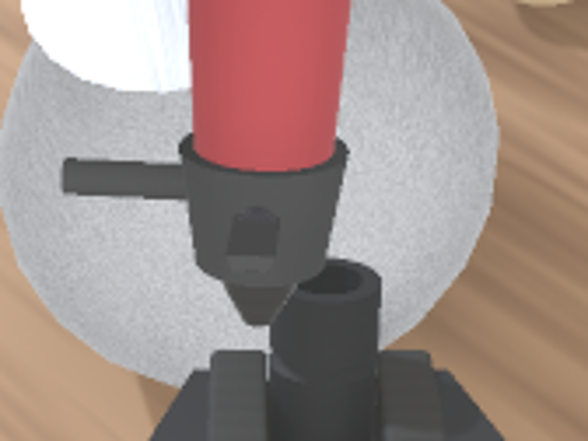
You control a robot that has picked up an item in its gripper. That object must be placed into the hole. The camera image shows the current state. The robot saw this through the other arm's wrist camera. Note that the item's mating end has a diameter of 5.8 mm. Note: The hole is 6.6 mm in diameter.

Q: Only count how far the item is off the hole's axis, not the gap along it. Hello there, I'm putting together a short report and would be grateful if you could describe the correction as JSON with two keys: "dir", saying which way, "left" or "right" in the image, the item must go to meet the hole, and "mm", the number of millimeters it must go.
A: {"dir": "right", "mm": 5.6}

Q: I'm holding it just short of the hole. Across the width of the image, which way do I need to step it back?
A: To the right.

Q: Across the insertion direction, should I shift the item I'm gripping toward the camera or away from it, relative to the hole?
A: I should shift it away from the camera.

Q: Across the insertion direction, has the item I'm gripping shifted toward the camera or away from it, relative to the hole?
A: It has shifted toward the camera.
